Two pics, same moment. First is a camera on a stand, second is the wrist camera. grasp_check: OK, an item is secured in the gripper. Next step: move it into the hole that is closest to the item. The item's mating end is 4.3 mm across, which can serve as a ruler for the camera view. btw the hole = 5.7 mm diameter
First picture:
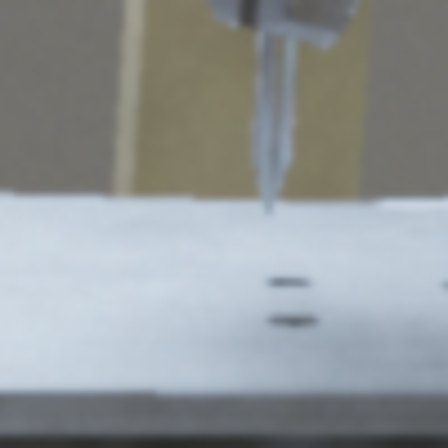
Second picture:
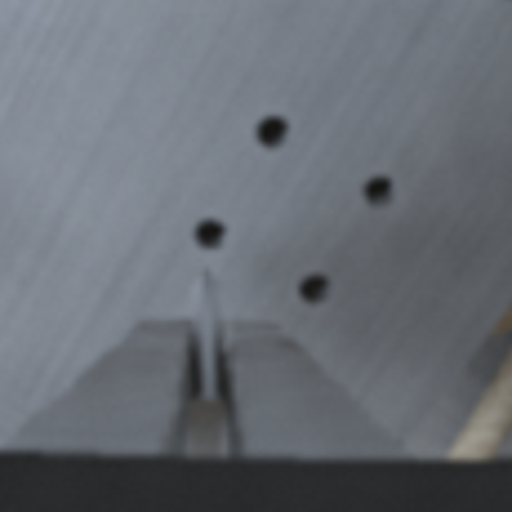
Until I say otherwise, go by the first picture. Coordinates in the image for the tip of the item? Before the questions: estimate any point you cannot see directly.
(268, 214)

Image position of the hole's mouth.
(289, 282)

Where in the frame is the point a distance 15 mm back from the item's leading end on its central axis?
(275, 85)

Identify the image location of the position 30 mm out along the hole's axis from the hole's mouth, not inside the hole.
(305, 25)

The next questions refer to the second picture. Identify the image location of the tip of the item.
(207, 271)

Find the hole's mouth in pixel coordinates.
(210, 234)

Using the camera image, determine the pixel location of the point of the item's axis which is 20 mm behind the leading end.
(207, 332)

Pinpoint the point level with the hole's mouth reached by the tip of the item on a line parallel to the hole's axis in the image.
(208, 251)

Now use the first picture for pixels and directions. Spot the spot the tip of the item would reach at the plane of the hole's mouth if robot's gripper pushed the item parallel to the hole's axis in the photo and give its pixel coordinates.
(263, 283)

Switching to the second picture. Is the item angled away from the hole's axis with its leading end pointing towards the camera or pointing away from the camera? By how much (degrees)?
1° towards

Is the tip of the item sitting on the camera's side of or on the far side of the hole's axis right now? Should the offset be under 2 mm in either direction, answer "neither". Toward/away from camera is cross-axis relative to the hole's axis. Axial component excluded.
Far side

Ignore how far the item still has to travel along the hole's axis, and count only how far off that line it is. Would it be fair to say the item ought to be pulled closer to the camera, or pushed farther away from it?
pulled

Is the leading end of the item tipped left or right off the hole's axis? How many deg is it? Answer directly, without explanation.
1° left
